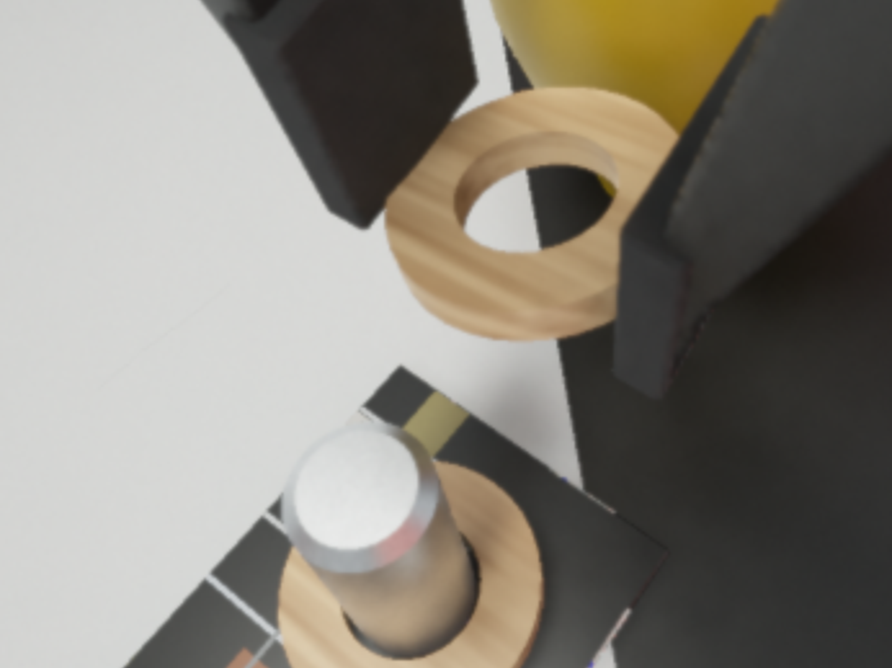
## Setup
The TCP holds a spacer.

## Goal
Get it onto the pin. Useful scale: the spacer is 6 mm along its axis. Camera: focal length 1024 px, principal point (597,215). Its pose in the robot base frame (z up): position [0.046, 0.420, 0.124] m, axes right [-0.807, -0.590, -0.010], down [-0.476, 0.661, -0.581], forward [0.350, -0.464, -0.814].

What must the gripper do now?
Swing the spacer's top 5° right and 10° towards the camera, pivoting on its lower end. Shift the spacer 28.5 mm left and 23.4 mm towards the camera. Then push it straight on.

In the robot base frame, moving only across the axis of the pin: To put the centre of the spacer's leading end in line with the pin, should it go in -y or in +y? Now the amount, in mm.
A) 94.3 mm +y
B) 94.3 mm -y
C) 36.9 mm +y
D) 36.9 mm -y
C

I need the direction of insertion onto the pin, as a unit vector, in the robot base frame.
[0.00, 0.00, -1.00]

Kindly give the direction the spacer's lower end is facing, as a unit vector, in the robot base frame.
[-0.19, 0.03, -0.98]

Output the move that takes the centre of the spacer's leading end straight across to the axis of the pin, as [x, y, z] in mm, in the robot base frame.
[-1.8, 36.9, 0.0]
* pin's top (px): (356,487)
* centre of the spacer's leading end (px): (544,220)
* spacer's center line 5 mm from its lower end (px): (536,192)
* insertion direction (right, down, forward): [0.01, 0.58, 0.81]
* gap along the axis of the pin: 7.3 mm
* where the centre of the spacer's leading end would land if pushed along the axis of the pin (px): (547,253)
